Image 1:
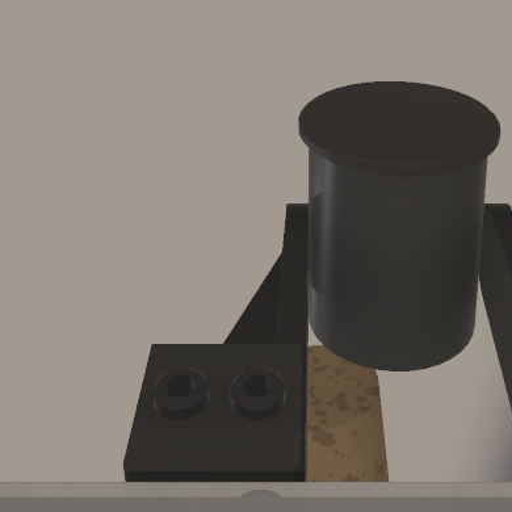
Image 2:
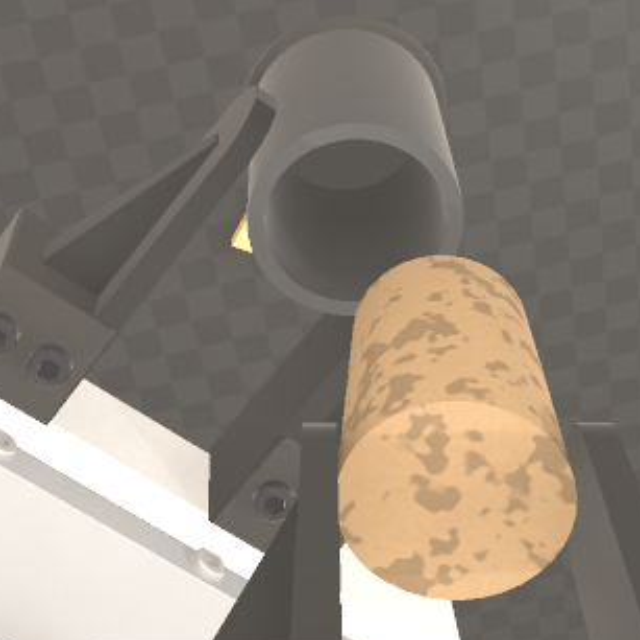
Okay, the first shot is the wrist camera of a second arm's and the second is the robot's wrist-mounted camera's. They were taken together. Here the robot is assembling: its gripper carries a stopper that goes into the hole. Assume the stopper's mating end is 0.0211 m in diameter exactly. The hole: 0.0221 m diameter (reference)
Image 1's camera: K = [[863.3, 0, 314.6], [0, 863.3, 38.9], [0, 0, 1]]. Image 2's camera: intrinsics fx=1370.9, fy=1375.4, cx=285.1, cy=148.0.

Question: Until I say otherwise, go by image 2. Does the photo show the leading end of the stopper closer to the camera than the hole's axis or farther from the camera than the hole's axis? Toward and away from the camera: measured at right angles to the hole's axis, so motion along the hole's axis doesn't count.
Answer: farther
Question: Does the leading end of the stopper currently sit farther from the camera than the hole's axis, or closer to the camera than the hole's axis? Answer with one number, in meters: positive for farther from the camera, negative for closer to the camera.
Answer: 0.008
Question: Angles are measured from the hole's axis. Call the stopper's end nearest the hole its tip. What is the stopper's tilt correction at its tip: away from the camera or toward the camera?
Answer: The tip needs 3° toward the camera.
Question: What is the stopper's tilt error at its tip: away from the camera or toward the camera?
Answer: The tip is off by 3° away from the camera.
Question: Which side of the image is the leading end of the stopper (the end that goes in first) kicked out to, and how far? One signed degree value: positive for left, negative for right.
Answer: -3°
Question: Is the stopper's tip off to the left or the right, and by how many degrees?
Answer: The right, 3°
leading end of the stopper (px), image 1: (318,384)
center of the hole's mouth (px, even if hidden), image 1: (391,314)
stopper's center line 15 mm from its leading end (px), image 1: (324,456)
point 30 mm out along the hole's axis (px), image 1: (385,462)
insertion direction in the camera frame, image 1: [0.00, -0.94, -0.33]
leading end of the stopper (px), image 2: (440,333)
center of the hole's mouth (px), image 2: (355,222)
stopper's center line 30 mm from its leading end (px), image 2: (454,496)
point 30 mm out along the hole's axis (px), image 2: (369,361)
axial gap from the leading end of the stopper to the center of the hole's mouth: 0.014 m
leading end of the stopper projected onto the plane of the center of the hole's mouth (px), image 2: (428,272)
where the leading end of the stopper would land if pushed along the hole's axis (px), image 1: (318,314)
